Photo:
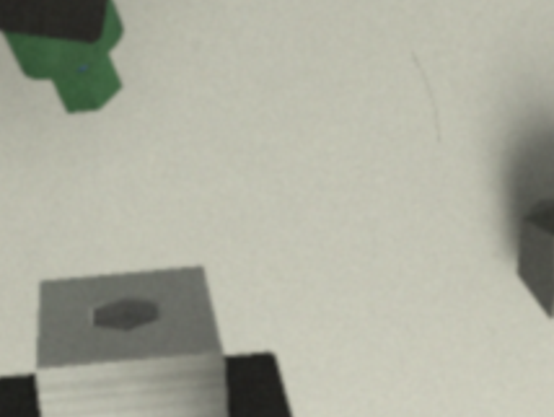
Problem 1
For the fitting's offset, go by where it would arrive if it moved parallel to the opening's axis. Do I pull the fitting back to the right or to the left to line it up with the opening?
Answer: right
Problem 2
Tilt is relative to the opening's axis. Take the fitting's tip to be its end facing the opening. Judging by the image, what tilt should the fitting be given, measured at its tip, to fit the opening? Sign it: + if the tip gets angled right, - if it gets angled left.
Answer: -15.3°
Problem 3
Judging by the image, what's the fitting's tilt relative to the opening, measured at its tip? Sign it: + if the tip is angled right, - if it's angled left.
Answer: 15.3°
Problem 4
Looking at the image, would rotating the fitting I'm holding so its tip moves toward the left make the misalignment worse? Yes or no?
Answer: No
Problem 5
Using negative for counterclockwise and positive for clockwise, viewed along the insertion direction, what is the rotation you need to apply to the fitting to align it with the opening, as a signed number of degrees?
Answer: +10.4°
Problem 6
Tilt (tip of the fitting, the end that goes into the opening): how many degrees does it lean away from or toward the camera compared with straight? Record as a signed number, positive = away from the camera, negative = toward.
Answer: 18.8°
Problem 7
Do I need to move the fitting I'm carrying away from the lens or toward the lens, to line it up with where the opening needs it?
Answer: I need to move it away from the lens.
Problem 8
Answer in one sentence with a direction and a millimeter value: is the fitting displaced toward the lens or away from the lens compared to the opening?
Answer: It is displaced 1.6 mm toward the lens.
